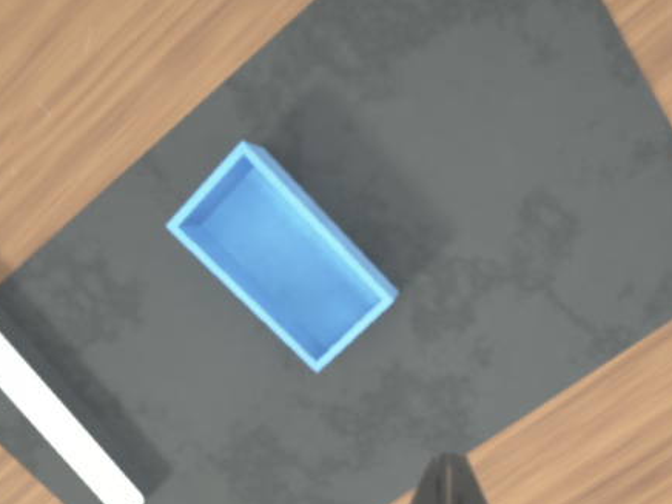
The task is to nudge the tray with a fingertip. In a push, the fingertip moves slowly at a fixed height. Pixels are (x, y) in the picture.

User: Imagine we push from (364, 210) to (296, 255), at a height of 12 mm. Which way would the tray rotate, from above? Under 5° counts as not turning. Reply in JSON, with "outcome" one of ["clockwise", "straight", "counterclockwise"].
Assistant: {"outcome": "straight"}
